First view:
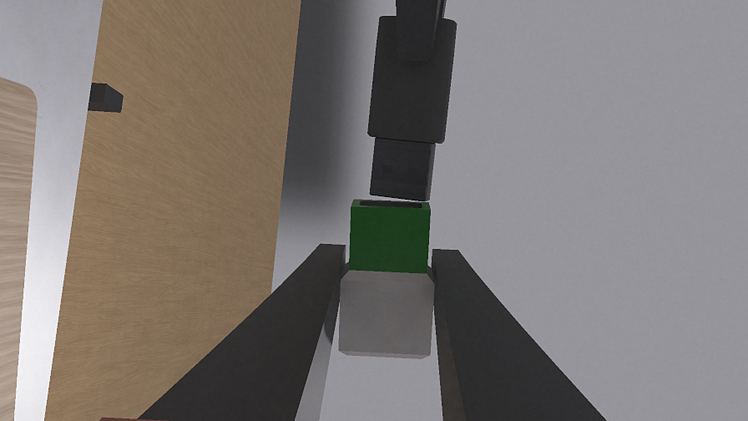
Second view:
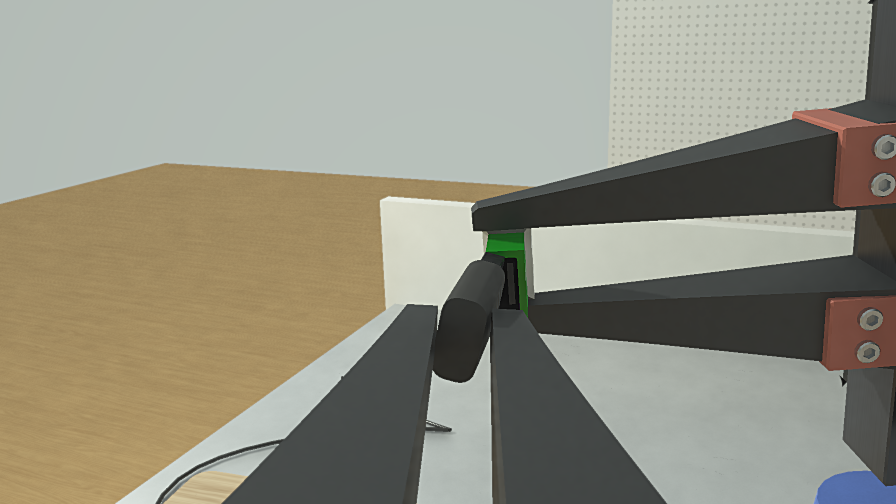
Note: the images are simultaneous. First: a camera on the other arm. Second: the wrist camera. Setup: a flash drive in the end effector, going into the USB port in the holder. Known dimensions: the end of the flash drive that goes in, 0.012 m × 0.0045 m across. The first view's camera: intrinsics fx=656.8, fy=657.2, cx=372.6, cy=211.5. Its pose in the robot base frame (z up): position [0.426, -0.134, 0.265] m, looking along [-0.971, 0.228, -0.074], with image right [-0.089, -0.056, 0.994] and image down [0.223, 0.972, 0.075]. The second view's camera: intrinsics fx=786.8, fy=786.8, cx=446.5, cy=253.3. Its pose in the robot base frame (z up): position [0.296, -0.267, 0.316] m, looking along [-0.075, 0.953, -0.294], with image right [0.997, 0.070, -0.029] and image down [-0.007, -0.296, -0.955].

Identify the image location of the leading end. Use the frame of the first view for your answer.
(399, 198)
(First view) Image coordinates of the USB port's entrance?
(390, 204)
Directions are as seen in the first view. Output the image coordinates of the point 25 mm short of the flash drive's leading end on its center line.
(412, 76)
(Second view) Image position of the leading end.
(489, 279)
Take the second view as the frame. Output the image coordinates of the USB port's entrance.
(506, 285)
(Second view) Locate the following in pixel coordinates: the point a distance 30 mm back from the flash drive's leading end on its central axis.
(464, 328)
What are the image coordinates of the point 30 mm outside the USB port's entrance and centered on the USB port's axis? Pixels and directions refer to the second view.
(502, 343)
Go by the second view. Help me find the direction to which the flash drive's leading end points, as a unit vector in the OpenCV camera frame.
[0.20, -0.26, 0.94]
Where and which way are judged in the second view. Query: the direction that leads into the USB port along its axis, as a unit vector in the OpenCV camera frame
[0.10, -0.31, 0.94]
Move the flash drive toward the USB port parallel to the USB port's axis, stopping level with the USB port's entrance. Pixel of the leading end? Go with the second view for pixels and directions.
(489, 278)
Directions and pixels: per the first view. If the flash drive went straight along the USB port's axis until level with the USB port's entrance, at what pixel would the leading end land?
(399, 201)
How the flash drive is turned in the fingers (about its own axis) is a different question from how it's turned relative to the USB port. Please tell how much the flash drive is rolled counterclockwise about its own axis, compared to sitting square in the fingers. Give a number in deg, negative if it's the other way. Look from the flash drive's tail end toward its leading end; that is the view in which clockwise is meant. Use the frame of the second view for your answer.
-9
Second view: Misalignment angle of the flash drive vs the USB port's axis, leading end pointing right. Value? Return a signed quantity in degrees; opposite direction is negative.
6
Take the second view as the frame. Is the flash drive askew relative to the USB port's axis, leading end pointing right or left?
Right
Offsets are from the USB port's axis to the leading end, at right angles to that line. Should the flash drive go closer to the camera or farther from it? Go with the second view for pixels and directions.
Farther
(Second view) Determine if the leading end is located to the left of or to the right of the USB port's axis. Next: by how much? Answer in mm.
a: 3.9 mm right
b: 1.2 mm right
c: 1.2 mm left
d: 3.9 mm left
d
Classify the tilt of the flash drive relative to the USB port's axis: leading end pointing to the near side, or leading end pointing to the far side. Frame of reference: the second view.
Far side
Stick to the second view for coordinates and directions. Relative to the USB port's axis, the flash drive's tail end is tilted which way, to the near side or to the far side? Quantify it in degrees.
Near side, 2 degrees
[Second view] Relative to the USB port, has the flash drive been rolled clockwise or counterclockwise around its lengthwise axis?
Clockwise
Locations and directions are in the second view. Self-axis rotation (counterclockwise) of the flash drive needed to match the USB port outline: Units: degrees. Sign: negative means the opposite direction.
16
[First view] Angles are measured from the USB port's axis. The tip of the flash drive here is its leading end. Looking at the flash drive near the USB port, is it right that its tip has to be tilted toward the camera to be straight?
No
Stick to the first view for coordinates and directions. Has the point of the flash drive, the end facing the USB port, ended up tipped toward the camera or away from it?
Toward the camera
